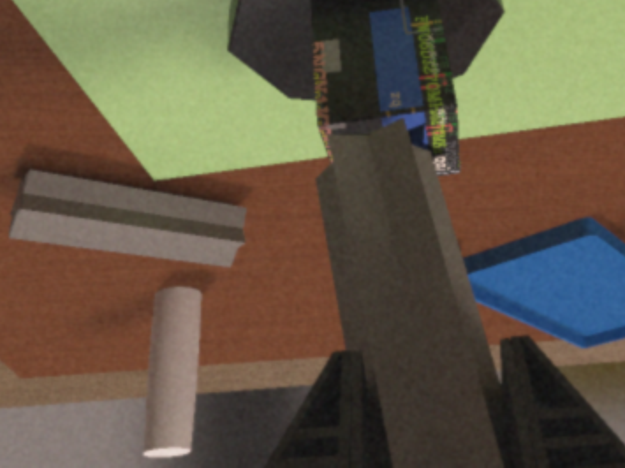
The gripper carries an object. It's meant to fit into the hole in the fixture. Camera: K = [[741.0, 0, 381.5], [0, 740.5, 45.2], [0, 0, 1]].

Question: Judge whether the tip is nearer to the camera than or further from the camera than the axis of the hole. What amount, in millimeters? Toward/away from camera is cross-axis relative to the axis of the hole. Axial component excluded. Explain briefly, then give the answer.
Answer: Tip at (370, 152), hole at (393, 151)
Gap along the axis ≈ 10.2 mm
Pushed straight in, it lands at (366, 113)
Its miss has a component of 40.4 px nearer to the camera
Scale that way ≈ 2.07 px/mm
Offset = 40.4 / 2.07 = 19.5 mm
Answer: 19.5 mm nearer

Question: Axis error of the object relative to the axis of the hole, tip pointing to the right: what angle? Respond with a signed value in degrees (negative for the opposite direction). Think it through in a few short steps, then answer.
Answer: Tip at (370, 152)
50 mm back along its center line: (425, 380)
If it were straight, that would be at (393, 391)
The difference has a component of 32.6 px to the right
At about 5.48 px/mm, that's 32.6 / 5.48 = 5.9 mm
Its rear end leans asin(5.9 / 50) = 7° that way, so its tip points to the left
Answer: -7

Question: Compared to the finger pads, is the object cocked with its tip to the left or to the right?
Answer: left

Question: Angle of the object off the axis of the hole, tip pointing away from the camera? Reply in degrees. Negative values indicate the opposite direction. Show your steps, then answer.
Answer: If it were straight, the object would be seen about 61° from end-on
It's seen about 57° from end-on
Its rear end leans 61 - 57 = 4° nearer to the camera, so its tip points further from the camera
Answer: 4
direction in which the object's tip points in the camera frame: [-0.21, -0.73, 0.65]
